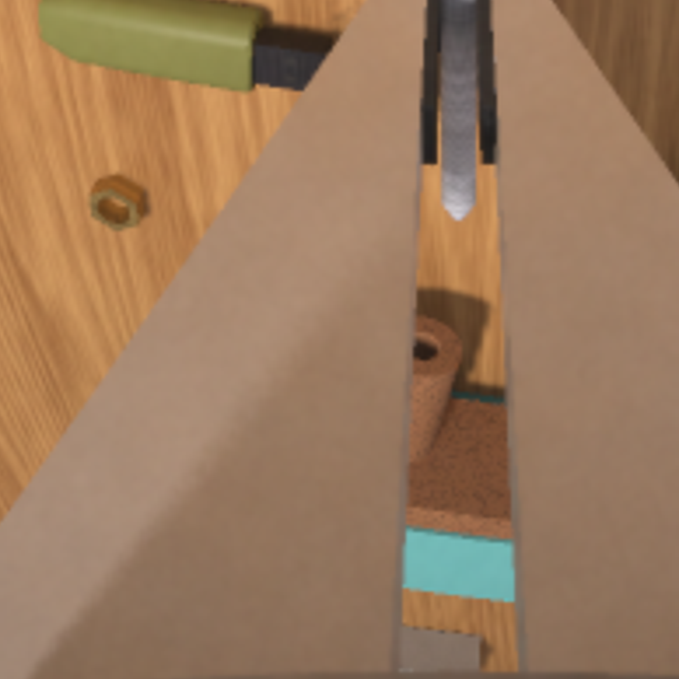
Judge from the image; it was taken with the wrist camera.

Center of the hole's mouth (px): (422, 346)
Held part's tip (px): (458, 216)
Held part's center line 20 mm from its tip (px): (458, 107)
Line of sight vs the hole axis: 41°
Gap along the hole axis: 42.7 mm
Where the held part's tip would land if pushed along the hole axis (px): (413, 387)
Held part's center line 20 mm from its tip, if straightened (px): (485, 114)
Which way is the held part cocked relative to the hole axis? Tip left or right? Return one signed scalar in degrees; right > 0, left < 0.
11
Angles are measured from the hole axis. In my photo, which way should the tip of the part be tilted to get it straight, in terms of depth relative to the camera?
Away from the camera
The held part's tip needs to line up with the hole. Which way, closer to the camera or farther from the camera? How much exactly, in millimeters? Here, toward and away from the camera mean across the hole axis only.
10.1 mm farther
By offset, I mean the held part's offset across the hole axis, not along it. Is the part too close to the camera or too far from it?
Too close
